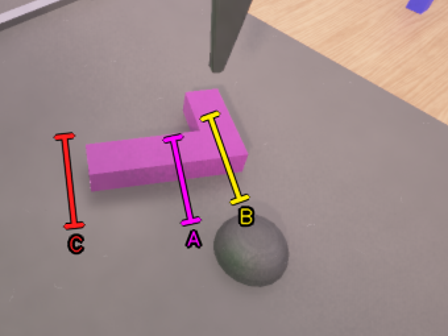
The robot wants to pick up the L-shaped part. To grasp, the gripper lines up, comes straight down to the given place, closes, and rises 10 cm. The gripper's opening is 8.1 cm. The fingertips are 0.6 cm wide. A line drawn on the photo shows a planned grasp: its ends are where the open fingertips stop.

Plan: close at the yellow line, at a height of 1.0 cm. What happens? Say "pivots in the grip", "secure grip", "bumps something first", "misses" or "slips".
bumps something first
